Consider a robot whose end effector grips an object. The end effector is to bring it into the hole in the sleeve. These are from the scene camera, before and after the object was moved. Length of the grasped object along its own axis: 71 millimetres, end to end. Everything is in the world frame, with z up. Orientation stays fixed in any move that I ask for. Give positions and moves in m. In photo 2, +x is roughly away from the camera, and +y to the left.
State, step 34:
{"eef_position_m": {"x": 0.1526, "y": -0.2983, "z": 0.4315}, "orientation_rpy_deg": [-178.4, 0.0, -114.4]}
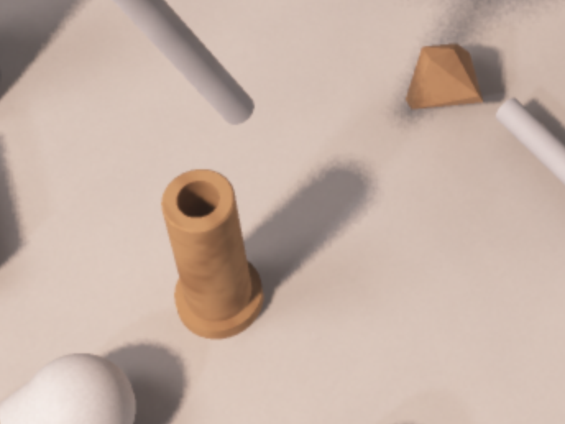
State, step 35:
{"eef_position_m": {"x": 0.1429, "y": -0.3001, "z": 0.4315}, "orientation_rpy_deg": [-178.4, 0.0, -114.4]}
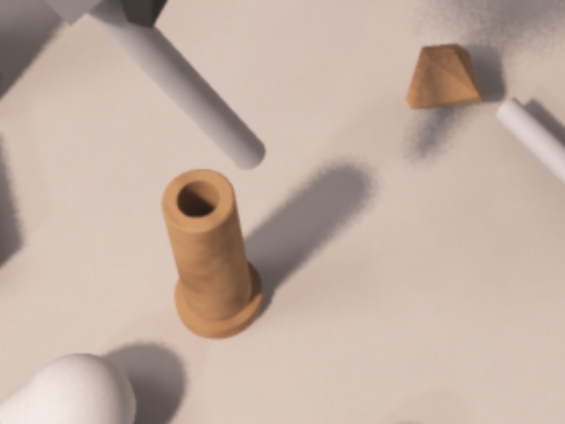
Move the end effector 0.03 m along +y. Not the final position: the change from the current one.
{"x": 0.0000, "y": 0.0300, "z": 0.0000}
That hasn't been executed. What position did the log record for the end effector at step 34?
{"x": 0.1526, "y": -0.2983, "z": 0.4315}
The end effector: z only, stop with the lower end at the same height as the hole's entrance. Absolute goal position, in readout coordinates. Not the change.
{"x": 0.1429, "y": -0.3001, "z": 0.4210}
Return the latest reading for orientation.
[-178.4, 0.0, -114.4]
